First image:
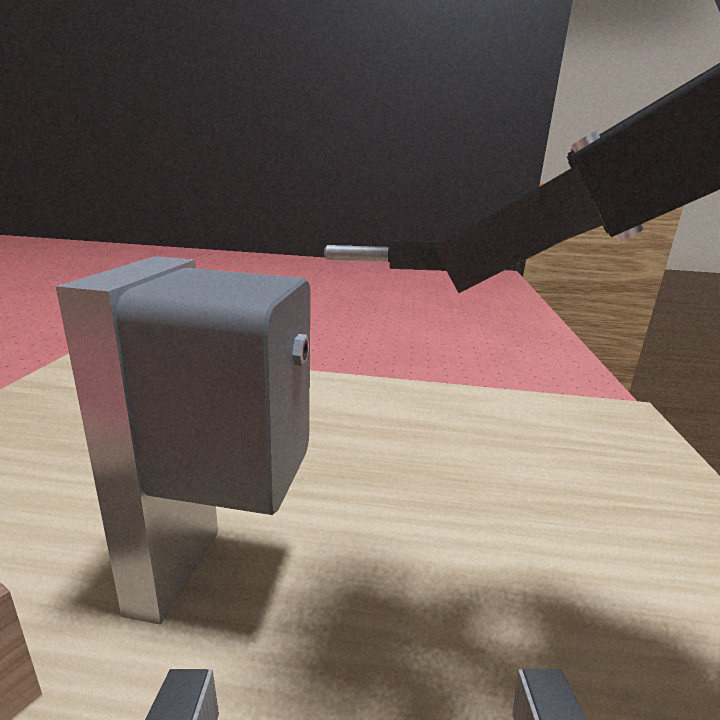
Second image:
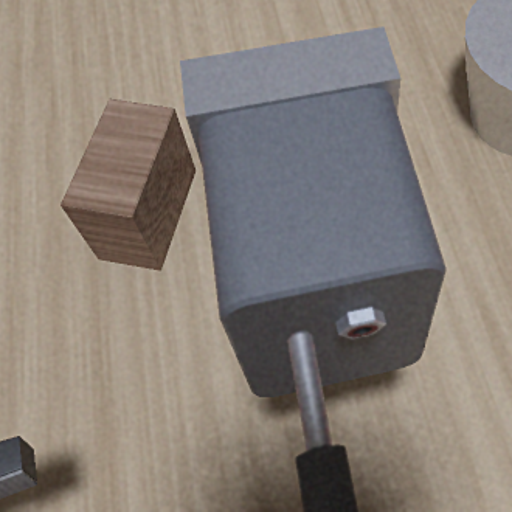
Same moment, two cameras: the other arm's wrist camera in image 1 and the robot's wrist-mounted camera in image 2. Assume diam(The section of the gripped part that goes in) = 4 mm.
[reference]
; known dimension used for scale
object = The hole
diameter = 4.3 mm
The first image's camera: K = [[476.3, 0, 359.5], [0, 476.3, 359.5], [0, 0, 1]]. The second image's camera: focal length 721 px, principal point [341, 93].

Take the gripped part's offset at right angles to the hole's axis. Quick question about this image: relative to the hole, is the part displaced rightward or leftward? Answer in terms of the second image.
It's displaced leftward.
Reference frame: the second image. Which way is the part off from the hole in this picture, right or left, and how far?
Left, 11.5 mm
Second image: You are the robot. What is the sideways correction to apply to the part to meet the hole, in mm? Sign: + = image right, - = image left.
+11.5 mm
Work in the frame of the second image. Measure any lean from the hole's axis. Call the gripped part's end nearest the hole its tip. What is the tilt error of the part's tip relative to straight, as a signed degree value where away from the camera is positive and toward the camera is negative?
+2.5°
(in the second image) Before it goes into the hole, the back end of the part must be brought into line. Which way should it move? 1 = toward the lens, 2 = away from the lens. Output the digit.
2
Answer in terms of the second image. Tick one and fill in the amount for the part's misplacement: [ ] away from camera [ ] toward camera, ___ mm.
Toward camera, 35.4 mm
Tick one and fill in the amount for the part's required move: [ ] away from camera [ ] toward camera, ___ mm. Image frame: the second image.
Away from camera, 35.4 mm
